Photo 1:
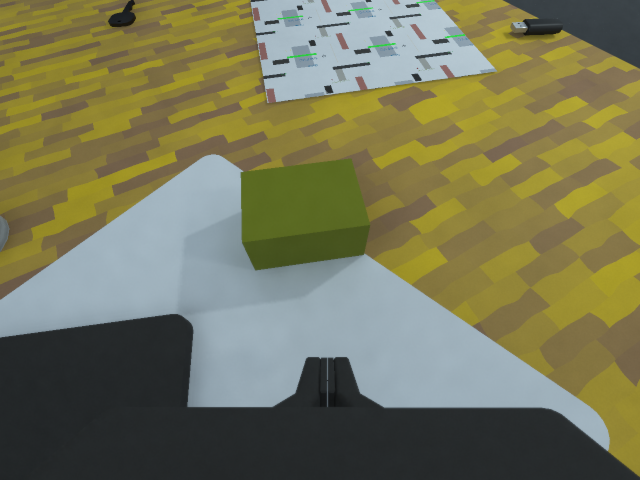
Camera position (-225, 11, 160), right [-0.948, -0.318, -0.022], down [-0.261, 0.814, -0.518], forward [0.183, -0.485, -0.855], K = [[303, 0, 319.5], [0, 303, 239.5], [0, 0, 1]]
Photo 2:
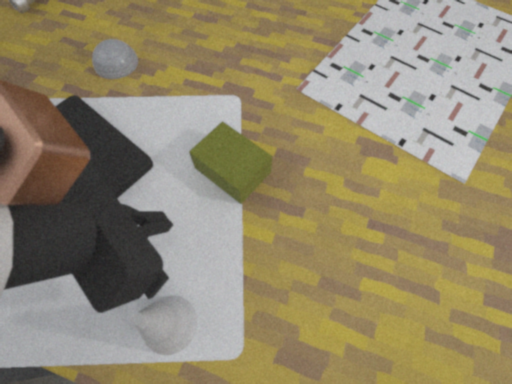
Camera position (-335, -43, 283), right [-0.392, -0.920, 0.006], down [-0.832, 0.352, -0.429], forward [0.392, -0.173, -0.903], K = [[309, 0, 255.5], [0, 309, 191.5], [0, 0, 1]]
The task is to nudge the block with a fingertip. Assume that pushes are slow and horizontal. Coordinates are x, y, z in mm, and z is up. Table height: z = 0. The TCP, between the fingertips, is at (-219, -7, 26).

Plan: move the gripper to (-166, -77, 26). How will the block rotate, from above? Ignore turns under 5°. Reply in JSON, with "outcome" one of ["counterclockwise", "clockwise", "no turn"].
{"outcome": "clockwise"}

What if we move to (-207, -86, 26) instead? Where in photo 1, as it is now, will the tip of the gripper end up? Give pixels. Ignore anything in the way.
(352, 214)
